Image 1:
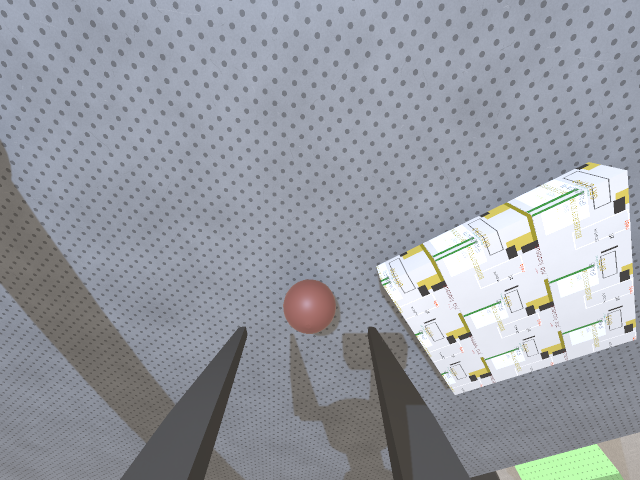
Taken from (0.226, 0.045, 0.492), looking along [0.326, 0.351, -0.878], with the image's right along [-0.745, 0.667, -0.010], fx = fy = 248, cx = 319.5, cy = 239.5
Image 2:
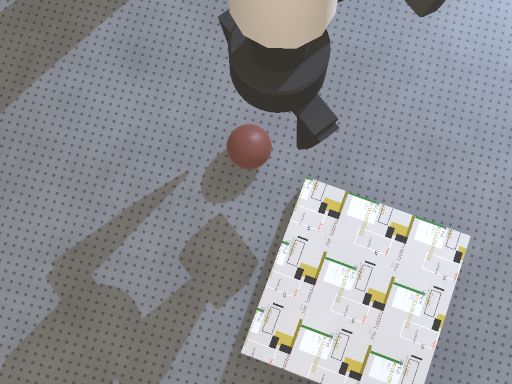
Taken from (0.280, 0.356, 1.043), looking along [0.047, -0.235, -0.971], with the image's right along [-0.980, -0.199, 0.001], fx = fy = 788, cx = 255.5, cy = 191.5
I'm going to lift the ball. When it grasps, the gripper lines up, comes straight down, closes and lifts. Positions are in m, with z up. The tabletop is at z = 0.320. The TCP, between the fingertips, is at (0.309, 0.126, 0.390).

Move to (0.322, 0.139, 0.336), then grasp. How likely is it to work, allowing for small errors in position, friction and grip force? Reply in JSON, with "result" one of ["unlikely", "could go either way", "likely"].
{"result": "likely"}

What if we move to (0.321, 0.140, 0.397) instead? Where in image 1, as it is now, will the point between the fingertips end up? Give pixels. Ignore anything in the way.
(308, 360)

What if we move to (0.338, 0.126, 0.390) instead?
(273, 351)
